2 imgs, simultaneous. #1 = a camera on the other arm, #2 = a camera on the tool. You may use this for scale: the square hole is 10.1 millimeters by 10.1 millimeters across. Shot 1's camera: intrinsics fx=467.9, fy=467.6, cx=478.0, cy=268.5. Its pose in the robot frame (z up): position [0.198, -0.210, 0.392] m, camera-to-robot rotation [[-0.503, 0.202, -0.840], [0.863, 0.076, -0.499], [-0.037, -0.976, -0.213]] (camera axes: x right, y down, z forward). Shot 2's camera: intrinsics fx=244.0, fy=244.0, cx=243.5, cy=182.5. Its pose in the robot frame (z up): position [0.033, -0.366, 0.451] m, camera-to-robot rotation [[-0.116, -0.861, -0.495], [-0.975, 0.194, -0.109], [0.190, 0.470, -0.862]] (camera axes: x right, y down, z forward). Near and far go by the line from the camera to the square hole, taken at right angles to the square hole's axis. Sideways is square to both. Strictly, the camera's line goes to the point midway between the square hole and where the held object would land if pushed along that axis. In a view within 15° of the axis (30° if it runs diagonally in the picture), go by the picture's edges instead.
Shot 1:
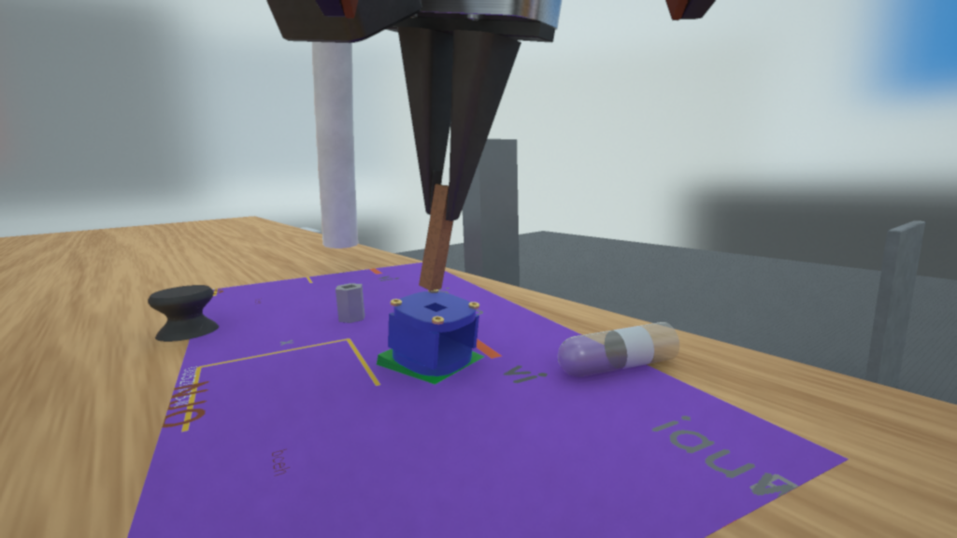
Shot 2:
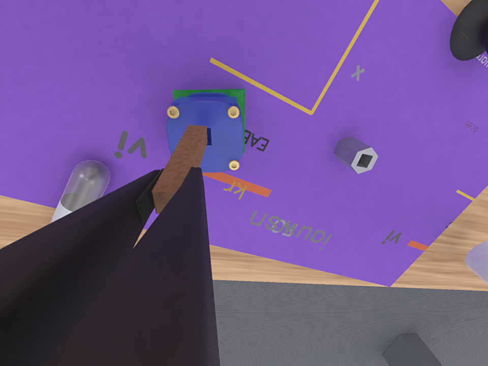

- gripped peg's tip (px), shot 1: (430,287)
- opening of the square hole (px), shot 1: (435,307)
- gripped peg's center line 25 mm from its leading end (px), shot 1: (437,244)
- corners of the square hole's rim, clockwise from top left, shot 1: (423,306), (435,302), (448,307), (436,312)
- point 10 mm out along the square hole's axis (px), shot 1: (436,290)
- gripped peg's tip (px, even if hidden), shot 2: (198,133)
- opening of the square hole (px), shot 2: (202,136)
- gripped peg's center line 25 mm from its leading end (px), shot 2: (188,157)
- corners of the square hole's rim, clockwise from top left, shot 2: (192,128), (210,128), (211,145), (194,145)
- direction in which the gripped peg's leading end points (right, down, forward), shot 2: [0.02, -0.57, 0.82]
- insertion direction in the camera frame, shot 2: [-0.04, -0.48, 0.88]
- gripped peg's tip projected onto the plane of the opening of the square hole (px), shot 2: (201,126)
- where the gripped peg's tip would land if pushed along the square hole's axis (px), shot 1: (428,309)
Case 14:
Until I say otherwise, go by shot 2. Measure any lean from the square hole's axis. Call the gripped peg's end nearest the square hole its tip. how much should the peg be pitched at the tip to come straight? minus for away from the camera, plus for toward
-7°
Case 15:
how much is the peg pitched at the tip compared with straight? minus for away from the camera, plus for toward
+7°
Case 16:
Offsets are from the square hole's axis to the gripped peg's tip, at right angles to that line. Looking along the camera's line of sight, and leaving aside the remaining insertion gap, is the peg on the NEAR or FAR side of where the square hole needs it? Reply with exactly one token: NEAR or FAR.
NEAR
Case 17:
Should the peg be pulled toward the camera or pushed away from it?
pushed
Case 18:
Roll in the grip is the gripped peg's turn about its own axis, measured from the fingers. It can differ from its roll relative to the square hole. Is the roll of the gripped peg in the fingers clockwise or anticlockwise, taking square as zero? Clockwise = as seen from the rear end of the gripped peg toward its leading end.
clockwise
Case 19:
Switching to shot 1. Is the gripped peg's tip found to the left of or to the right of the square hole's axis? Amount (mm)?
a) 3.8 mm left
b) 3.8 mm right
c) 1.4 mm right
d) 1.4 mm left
a
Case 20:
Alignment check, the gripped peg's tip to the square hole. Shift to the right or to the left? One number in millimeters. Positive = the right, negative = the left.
3.8
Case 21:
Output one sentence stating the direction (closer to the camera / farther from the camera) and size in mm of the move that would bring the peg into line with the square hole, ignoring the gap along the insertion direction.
Move it 4.5 mm farther from the camera.
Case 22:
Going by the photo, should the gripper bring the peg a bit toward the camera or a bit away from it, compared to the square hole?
A bit away from the camera, 4.5 mm.
